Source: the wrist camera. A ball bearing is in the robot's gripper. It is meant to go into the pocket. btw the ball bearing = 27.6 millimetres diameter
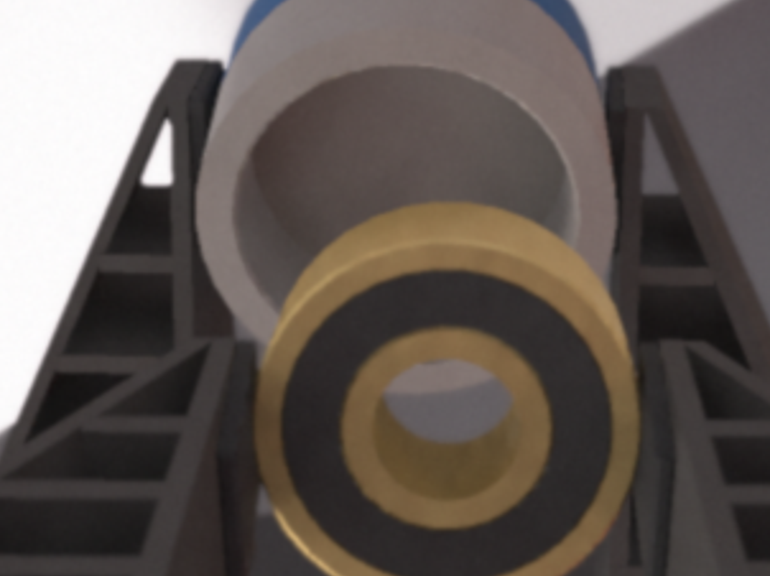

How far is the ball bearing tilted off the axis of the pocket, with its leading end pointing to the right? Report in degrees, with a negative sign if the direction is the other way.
1
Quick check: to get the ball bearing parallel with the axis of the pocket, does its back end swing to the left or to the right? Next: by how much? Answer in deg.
right, 1°
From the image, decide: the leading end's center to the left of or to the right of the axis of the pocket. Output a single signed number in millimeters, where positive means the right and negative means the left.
3.8
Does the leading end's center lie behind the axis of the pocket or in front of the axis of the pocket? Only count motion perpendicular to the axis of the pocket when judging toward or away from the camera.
behind
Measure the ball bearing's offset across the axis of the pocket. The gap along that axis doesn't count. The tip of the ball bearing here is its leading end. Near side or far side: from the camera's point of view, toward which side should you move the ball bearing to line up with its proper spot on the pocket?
Near side
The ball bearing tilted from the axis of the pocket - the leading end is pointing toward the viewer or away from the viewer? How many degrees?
away, 17°
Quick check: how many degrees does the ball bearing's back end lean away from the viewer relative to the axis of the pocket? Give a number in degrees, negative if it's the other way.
-17
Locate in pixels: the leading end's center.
[449, 378]
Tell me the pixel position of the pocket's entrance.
[406, 221]
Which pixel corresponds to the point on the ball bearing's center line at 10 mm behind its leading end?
[447, 419]
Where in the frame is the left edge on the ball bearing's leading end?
[269, 371]
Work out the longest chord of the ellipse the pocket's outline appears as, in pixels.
338 px
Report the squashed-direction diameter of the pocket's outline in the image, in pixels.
294 px
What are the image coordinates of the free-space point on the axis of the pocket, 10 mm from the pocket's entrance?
[402, 284]
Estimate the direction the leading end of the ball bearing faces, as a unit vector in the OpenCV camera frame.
[0.02, -0.26, 0.97]
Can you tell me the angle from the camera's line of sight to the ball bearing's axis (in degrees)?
17°
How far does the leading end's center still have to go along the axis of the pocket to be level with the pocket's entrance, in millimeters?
16.7 mm
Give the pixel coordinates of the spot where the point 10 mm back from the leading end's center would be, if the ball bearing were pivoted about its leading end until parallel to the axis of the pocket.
[448, 456]
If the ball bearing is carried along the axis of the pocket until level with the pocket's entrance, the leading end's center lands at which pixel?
[450, 266]
